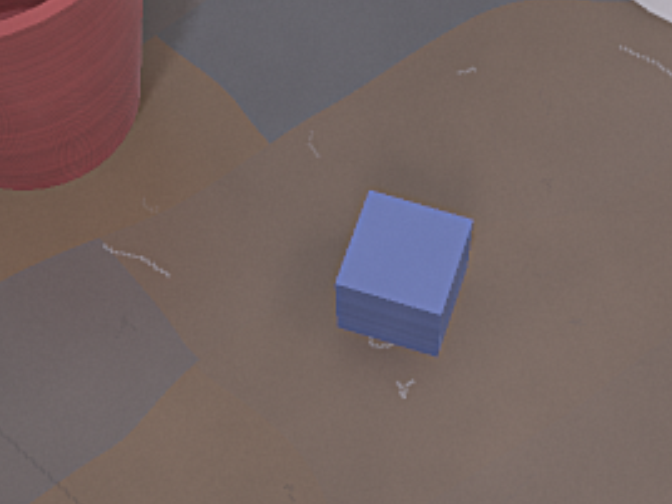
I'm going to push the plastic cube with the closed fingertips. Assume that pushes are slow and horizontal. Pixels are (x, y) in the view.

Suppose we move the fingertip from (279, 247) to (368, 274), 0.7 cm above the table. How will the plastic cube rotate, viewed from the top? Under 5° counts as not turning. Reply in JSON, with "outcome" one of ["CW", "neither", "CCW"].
{"outcome": "neither"}
